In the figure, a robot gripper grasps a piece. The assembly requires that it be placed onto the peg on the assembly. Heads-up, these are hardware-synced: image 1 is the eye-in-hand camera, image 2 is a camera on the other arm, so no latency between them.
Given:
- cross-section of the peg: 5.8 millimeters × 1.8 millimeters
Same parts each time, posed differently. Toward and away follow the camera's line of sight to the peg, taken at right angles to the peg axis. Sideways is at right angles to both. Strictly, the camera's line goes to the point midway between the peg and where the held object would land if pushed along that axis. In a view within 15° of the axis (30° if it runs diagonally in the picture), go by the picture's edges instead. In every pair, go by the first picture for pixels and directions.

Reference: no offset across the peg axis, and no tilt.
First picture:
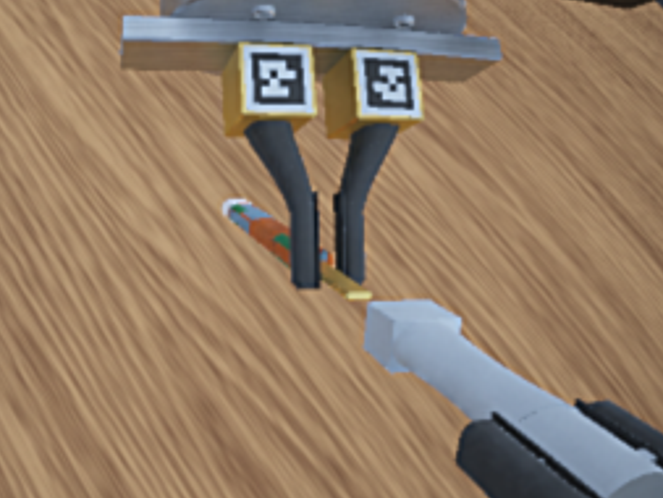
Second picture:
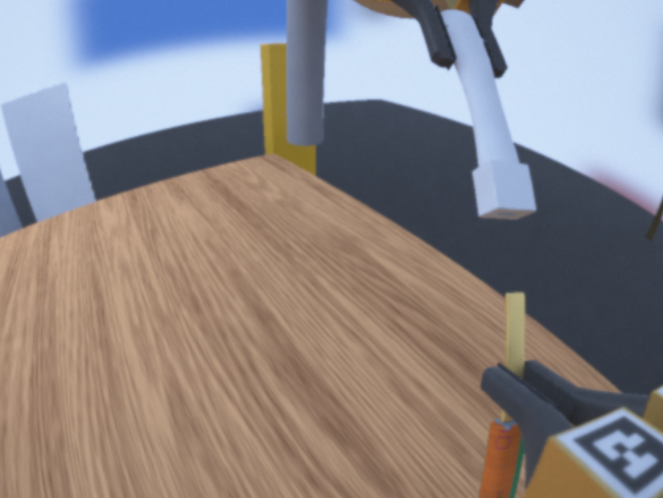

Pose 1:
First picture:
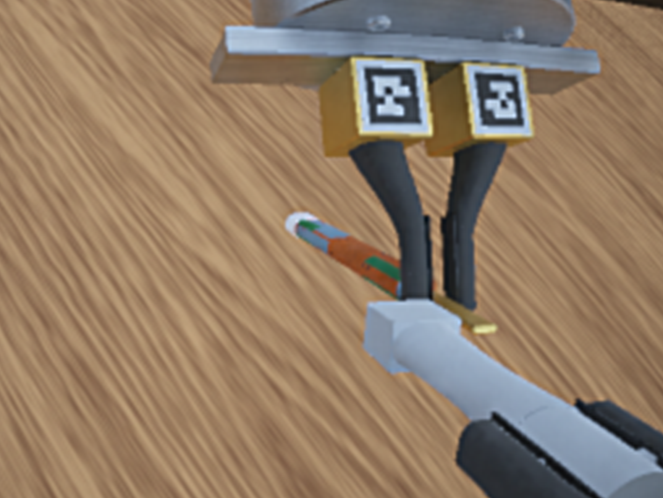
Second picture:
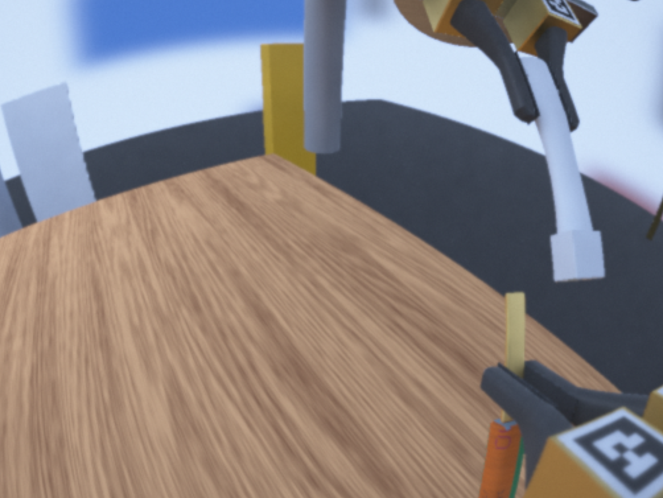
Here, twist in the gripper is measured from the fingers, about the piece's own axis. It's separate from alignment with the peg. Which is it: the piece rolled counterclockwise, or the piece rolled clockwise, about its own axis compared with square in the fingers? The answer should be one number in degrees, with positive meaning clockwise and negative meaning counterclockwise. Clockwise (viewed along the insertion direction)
0
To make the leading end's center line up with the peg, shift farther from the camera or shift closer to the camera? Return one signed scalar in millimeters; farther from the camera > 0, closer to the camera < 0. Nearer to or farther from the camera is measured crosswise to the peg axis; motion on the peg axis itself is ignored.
20
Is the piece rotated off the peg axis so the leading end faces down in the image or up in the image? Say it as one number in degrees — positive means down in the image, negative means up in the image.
0
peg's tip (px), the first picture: [485, 330]
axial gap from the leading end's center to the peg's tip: 2 mm
